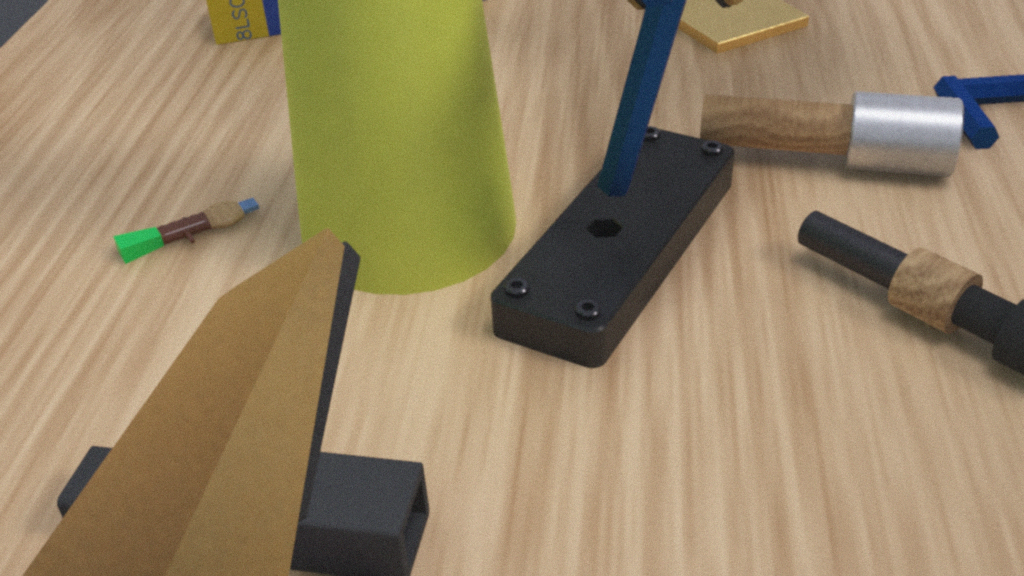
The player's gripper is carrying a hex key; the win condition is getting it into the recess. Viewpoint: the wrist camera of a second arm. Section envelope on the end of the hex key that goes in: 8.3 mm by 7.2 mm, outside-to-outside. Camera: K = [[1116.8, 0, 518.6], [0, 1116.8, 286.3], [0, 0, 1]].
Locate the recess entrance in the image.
(604, 227)

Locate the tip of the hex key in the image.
(613, 186)

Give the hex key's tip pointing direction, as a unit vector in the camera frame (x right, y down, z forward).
[-0.13, 0.61, 0.78]

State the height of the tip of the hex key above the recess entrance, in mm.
12.7 mm

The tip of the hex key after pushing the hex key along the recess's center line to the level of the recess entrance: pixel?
(612, 229)

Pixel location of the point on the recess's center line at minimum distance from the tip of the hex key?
(604, 184)

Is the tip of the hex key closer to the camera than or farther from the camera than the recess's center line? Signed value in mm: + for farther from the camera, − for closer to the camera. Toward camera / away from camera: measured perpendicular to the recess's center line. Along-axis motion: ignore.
-1.0

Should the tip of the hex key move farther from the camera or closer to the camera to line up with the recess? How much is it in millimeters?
farther, 1.0 mm

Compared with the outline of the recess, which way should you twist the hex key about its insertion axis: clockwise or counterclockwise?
Twist it clockwise.

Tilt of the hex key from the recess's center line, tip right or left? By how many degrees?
left, 10.8°

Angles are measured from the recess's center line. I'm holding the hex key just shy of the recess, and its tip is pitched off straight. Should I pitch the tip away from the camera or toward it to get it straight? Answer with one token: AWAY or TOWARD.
TOWARD

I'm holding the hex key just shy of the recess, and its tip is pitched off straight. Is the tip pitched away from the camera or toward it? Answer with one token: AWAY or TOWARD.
AWAY
